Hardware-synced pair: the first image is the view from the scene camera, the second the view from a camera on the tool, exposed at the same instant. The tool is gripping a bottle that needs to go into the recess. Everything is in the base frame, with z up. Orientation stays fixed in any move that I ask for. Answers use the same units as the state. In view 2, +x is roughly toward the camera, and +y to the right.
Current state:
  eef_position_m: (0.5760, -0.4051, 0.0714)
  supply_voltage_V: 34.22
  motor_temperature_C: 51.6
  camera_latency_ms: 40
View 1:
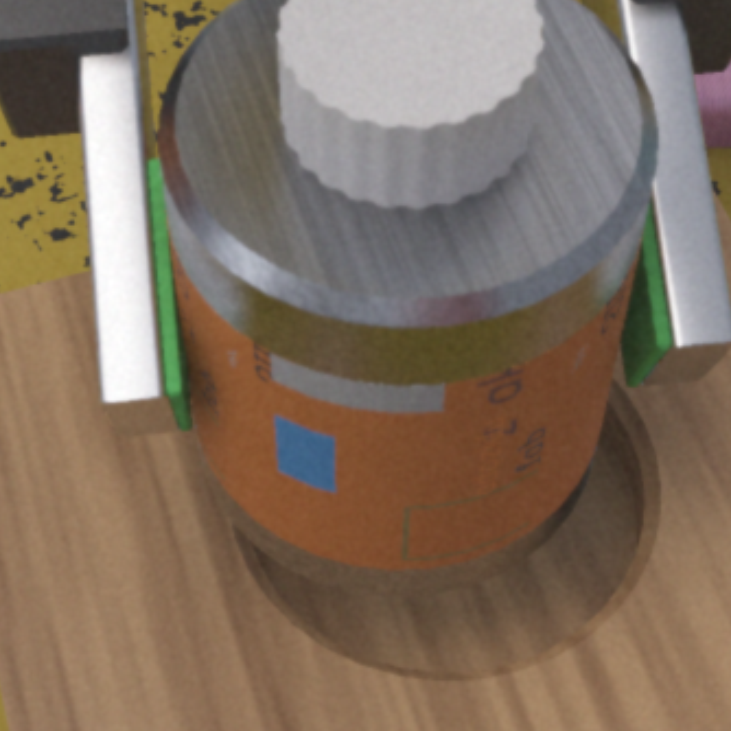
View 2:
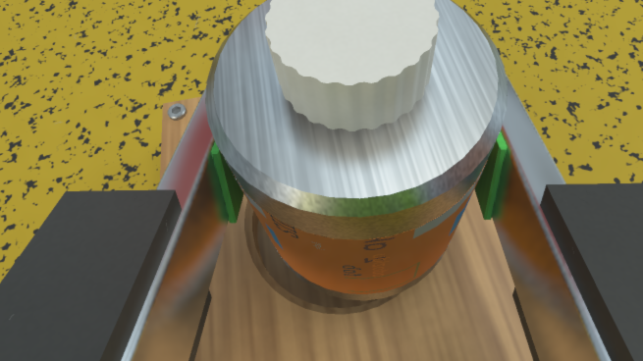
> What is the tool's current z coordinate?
0.0714 m
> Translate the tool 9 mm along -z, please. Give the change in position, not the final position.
(0.0000, 0.0000, -0.0090)
